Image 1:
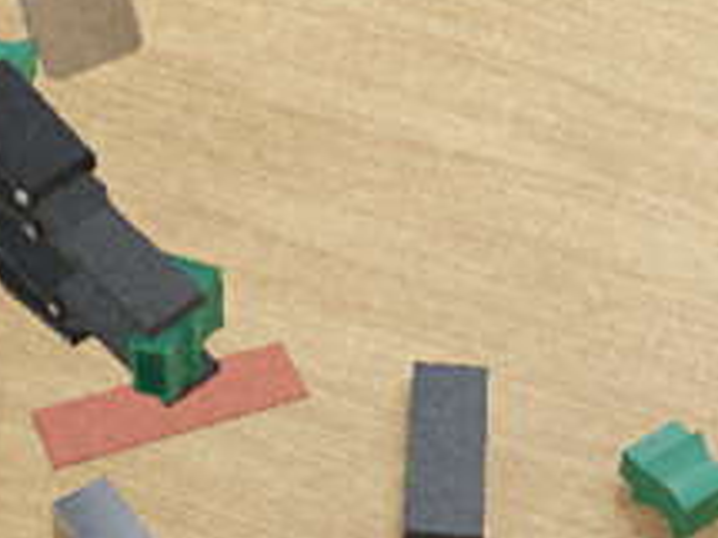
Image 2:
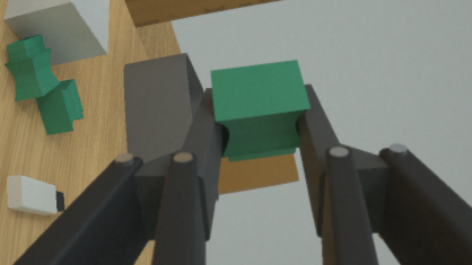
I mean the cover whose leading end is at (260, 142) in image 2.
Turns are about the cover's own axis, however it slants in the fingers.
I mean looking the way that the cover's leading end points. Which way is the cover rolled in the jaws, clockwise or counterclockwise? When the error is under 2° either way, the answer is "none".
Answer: counterclockwise
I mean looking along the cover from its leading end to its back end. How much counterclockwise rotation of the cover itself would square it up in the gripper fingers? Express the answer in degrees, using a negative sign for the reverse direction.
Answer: 6.9
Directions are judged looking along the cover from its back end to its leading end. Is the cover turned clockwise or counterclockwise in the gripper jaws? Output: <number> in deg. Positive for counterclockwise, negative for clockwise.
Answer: 6.9
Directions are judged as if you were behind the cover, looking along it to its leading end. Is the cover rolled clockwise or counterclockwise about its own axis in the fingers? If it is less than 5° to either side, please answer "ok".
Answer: counterclockwise
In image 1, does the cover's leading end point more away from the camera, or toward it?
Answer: toward
